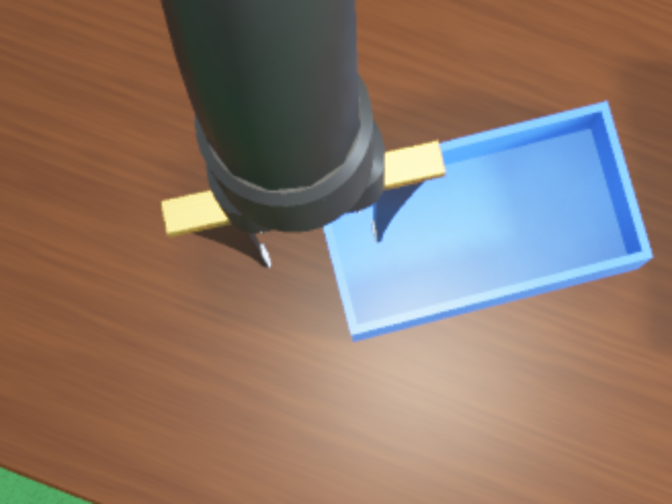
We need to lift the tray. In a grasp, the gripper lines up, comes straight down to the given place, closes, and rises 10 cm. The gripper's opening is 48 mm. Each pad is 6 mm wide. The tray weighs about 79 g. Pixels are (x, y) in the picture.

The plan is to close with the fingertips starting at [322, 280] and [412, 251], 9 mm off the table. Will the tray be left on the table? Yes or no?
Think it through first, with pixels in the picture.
Way in: clear.
The fingers overlap it by 22 mm from their tips.
Width at the pads: 3 mm
Once gripped, the pads press on it head-on.
Weight: about 79 g
Center of mass: [477, 225], 73 mm horizontally from the middle of where it's gripped
The pads can hold that.
Answer: No
